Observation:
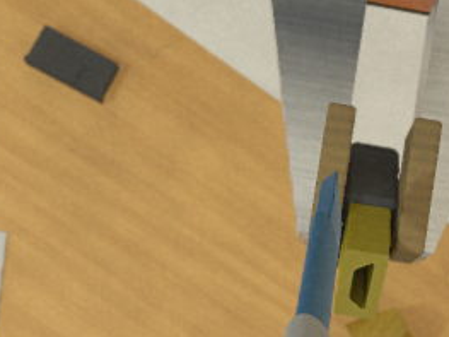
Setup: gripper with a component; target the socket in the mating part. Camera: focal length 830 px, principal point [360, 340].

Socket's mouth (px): [360, 285]
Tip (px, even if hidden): [331, 197]
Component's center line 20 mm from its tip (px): [320, 268]
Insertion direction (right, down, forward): [0.04, -0.67, 0.74]
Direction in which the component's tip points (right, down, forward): [0.05, -0.67, 0.74]
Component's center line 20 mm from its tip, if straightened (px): [322, 268]
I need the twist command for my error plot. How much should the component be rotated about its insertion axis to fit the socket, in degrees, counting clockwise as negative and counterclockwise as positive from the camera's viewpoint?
-12°
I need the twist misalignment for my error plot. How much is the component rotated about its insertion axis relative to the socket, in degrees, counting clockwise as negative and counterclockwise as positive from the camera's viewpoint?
12°
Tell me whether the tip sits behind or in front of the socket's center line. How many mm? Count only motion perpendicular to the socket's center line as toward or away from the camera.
21.1 mm in front
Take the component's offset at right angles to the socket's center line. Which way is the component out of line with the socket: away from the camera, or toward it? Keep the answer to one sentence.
It is out of line toward the camera.
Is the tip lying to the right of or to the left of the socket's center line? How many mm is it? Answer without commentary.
6.8 mm left
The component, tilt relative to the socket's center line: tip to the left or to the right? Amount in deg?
1° right
